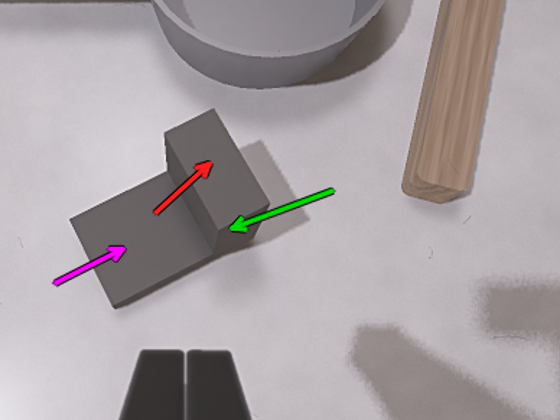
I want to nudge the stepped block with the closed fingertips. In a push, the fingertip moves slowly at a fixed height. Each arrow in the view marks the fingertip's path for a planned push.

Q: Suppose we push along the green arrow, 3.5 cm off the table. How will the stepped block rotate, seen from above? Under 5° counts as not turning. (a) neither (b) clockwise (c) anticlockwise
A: b
